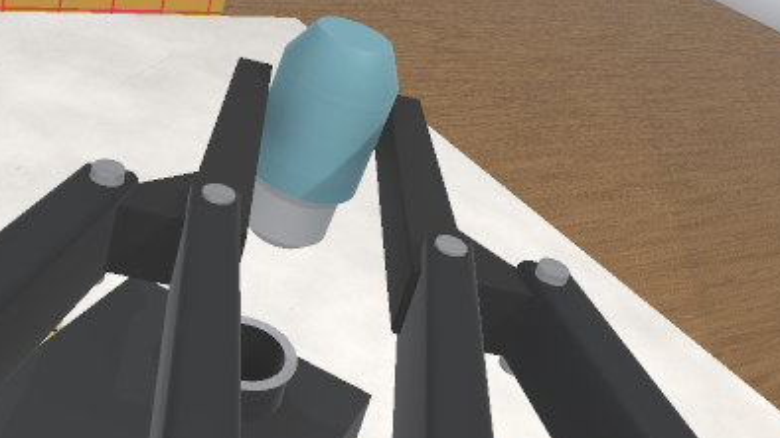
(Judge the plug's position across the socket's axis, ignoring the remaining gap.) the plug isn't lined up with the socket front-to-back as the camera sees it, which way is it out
forward, toward the camera

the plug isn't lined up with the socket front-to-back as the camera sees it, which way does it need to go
back, away from the camera

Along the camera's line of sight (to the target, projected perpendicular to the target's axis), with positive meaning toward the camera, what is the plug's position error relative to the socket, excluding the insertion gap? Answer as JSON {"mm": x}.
{"mm": 4}

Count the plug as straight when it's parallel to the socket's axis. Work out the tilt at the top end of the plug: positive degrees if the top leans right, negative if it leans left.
+5°

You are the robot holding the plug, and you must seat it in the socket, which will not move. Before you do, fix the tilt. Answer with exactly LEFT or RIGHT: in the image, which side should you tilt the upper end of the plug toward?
LEFT

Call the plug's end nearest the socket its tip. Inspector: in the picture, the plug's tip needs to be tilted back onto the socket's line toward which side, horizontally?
Right
